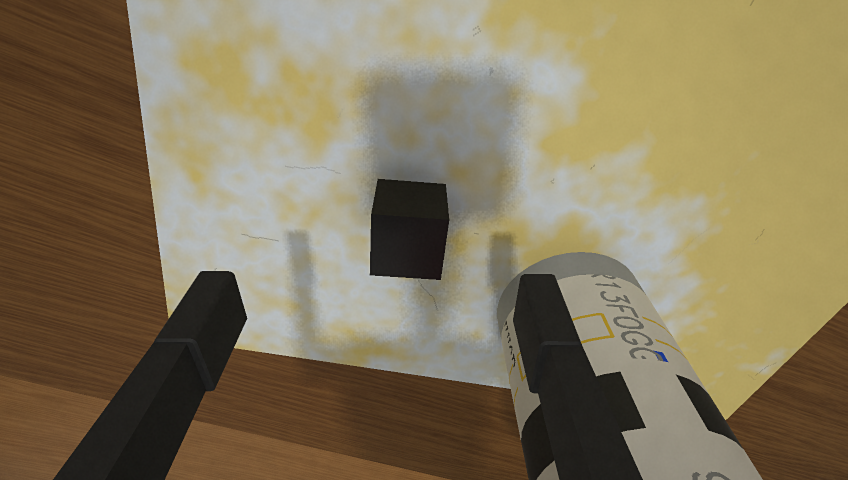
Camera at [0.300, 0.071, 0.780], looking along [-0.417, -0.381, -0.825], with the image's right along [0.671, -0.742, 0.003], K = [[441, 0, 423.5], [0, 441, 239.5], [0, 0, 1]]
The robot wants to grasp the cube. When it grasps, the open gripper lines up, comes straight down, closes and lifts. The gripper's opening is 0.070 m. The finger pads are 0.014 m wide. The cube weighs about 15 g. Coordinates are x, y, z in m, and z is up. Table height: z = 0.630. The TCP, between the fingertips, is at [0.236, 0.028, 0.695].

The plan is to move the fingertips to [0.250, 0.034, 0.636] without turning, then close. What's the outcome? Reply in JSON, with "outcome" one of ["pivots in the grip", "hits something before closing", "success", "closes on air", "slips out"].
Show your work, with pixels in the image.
Open fingertips: [304, 150] and [506, 153]
Their height above the table: 0.006 m
Way in: clear.
Between the pads: nothing. They close 0.006 m to the side of it.
Answer: {"outcome": "closes on air"}

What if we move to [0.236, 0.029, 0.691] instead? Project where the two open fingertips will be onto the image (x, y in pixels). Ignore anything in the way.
[242, 285] and [511, 288]

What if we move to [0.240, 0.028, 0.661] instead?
[284, 216] and [506, 219]
